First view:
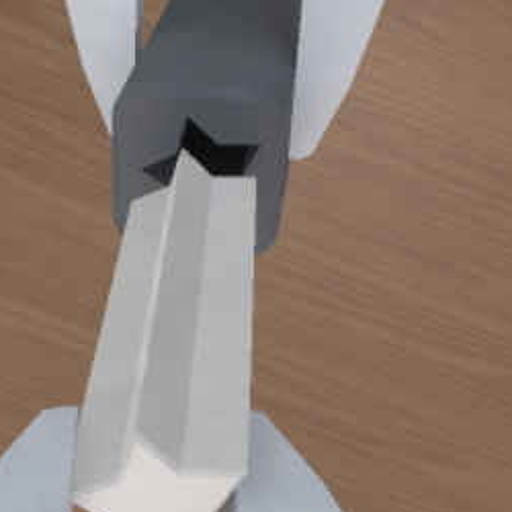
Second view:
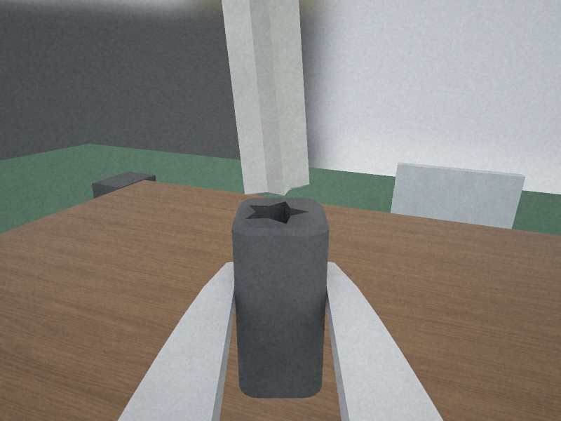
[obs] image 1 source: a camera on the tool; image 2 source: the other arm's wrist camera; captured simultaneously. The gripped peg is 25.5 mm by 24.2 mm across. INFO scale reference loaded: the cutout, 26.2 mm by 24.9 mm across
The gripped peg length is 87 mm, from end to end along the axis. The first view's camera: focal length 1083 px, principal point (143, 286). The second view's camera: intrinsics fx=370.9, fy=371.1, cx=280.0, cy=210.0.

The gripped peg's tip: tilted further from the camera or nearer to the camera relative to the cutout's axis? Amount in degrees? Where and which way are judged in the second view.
0 degrees
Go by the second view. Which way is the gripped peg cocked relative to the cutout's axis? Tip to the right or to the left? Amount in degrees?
5 degrees right
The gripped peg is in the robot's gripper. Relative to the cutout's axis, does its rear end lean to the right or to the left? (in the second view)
left
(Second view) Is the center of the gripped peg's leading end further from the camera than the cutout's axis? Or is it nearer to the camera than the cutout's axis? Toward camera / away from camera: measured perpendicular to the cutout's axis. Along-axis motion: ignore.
further
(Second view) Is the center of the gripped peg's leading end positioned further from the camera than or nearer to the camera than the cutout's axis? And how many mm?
2 mm further
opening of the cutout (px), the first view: (205, 175)
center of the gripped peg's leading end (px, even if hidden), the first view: (198, 206)
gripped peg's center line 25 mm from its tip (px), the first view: (190, 269)
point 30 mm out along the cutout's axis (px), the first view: (183, 247)
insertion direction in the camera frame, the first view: [0.18, -0.53, 0.83]
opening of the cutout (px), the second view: (275, 211)
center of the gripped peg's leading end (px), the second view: (275, 188)
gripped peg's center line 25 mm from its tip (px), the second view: (269, 122)
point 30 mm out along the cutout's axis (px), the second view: (274, 134)
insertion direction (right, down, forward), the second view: [0.00, 0.94, 0.33]
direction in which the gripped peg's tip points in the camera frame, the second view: [0.08, 0.94, 0.34]
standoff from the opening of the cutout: 9 mm
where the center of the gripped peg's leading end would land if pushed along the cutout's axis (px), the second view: (275, 209)
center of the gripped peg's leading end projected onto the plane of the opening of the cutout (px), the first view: (204, 186)
